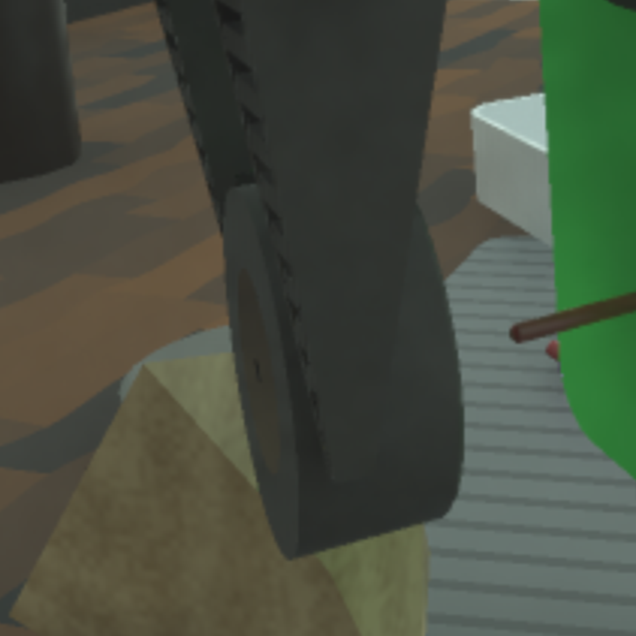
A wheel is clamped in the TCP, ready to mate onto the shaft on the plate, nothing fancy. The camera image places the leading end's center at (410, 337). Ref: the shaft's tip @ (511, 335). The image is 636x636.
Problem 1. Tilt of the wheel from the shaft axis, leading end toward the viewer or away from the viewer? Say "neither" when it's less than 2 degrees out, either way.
Toward
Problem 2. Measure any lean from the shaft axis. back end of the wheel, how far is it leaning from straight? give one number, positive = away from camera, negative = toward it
+4°
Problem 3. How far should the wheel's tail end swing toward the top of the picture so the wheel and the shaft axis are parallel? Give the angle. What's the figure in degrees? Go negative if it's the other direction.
-3
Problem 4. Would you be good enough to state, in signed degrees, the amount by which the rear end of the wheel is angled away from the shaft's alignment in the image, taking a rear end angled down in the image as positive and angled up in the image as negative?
-3°
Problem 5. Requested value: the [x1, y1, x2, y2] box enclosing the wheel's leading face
[365, 164, 466, 516]
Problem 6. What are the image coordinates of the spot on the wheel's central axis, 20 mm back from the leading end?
(264, 369)
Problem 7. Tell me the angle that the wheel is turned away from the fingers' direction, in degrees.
90 degrees
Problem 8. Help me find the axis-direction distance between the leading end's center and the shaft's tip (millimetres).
15 mm
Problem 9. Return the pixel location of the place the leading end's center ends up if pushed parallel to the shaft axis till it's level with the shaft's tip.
(509, 312)
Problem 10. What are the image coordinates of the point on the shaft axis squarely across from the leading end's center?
(413, 361)
